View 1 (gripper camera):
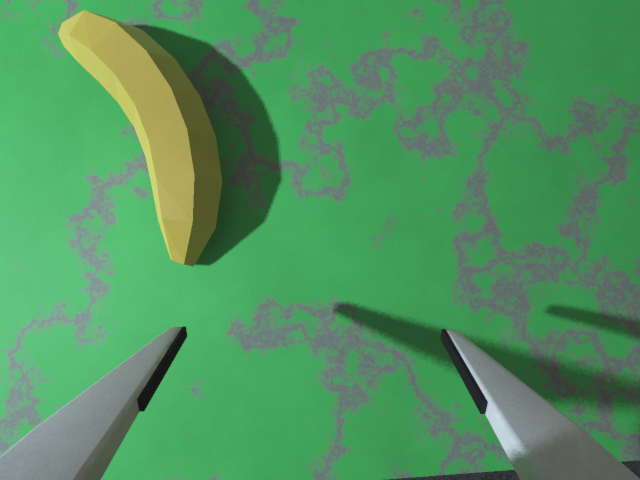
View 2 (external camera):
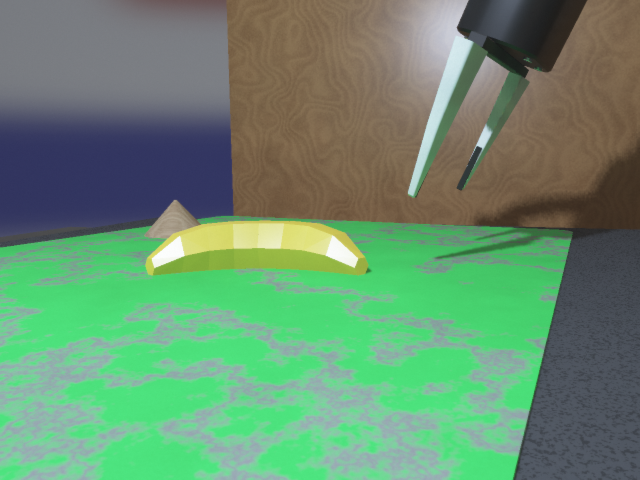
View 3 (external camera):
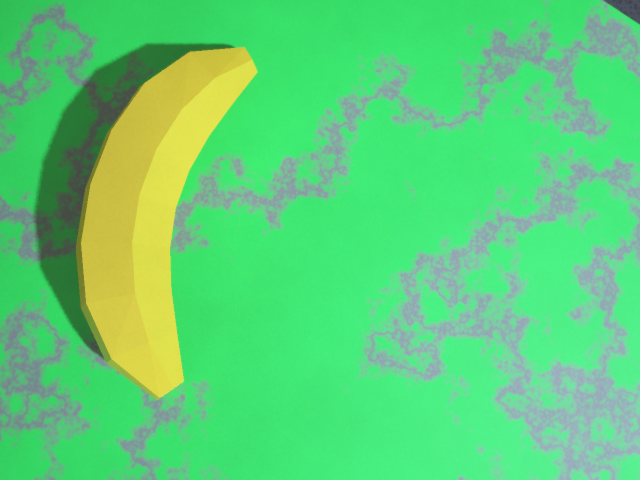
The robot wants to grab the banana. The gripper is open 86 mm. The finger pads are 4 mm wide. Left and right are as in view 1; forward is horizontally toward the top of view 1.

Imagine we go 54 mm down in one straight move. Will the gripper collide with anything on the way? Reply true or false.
true
